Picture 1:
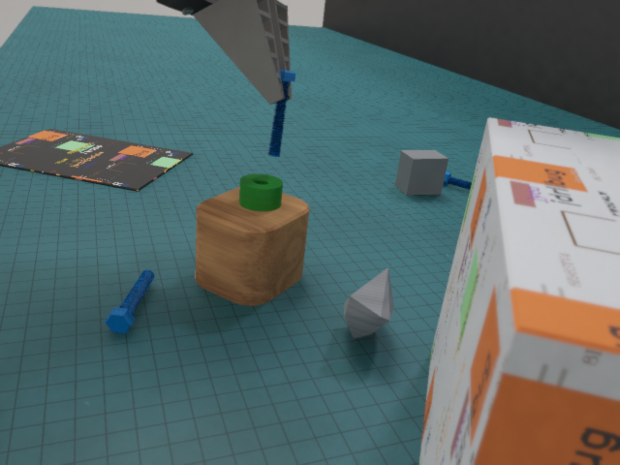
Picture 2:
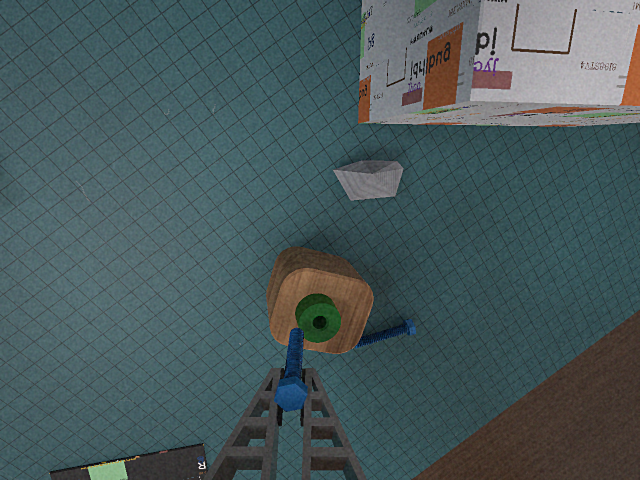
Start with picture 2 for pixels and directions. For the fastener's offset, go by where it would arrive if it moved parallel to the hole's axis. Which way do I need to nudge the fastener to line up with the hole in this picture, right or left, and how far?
Right, 10.7 mm
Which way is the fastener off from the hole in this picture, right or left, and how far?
Left, 10.7 mm
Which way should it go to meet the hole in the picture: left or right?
Right
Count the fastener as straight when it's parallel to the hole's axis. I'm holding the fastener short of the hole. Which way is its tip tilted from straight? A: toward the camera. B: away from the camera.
B
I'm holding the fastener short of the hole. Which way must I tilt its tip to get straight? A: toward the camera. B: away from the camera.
A
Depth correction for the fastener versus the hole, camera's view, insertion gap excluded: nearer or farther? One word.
farther
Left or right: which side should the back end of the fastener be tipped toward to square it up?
Right
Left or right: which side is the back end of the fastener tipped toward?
Left
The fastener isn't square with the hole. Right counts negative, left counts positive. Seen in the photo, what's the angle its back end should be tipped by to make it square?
-10.1°
